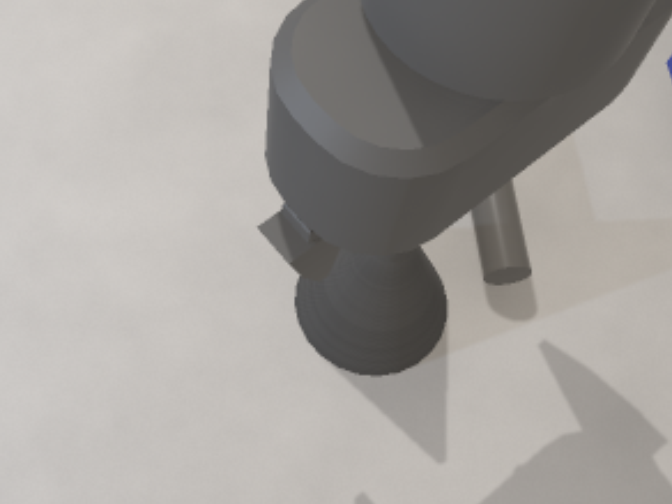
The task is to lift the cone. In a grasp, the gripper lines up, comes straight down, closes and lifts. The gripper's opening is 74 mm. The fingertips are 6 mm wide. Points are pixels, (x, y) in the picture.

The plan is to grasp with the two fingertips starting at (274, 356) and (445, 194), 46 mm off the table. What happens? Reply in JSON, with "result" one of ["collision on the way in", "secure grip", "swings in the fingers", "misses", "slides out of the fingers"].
{"result": "secure grip"}
